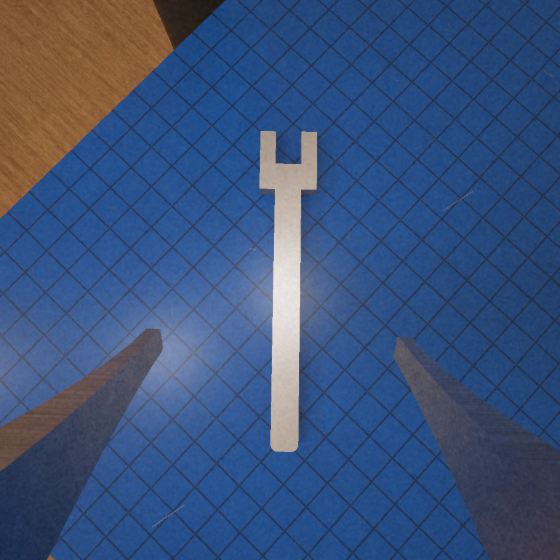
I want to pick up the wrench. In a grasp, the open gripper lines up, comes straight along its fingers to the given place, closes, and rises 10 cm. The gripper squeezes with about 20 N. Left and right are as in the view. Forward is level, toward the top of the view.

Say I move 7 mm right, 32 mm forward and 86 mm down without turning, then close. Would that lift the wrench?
Yes.
